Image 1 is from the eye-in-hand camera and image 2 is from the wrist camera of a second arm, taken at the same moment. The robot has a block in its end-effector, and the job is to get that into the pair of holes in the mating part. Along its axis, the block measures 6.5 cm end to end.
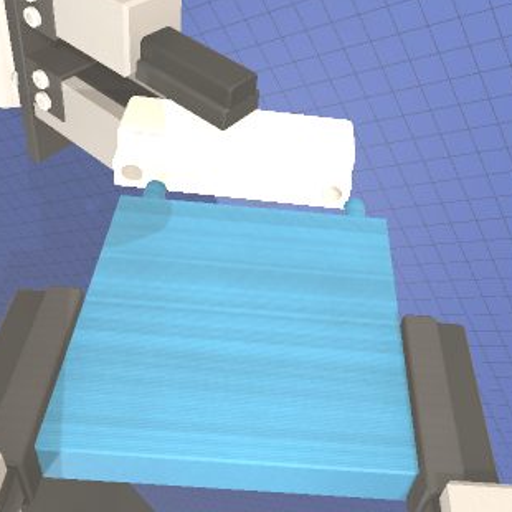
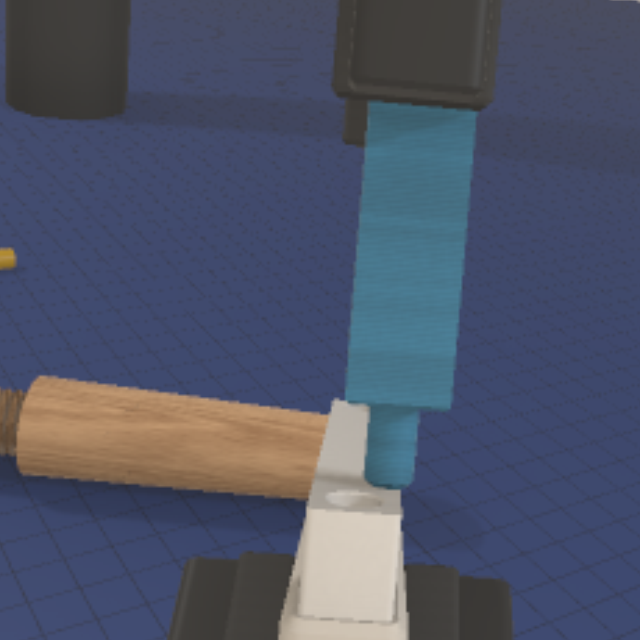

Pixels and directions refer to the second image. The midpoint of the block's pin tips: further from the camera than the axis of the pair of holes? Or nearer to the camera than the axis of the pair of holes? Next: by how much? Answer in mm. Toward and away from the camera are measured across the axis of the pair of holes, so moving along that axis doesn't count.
6 mm further
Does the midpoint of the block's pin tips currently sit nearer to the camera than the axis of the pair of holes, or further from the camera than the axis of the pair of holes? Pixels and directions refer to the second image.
further
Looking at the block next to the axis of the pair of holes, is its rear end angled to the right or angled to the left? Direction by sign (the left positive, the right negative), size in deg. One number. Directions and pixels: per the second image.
0
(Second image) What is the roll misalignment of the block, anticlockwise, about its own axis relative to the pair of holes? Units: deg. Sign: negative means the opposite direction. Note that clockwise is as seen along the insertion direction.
1
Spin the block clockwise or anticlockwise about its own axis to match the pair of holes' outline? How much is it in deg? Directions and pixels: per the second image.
1° clockwise
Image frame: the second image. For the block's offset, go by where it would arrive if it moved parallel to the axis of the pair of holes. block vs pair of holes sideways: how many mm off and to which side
3 mm, right
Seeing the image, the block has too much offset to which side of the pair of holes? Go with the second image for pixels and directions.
The right
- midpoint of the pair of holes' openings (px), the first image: (232, 184)
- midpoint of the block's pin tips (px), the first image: (256, 195)
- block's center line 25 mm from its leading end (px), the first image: (247, 278)
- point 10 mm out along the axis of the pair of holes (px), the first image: (228, 214)
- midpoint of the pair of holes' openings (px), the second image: (360, 444)
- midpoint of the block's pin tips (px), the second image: (382, 434)
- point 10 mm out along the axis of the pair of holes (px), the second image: (367, 358)
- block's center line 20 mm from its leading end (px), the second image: (396, 270)
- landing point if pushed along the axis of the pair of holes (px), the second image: (382, 435)
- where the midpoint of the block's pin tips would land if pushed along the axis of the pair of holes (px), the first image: (256, 194)
